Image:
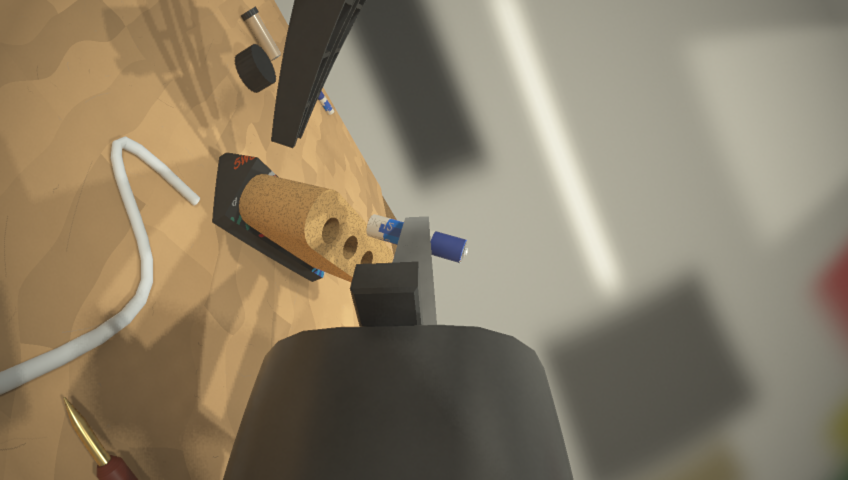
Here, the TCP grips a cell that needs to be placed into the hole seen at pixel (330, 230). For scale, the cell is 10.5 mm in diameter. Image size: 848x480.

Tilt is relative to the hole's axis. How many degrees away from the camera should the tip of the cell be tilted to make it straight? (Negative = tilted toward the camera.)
9°
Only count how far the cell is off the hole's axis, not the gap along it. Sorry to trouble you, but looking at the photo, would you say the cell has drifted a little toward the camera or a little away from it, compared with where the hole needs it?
away
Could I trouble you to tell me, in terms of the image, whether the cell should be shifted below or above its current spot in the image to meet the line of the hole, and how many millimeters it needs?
Below, 7.7 mm
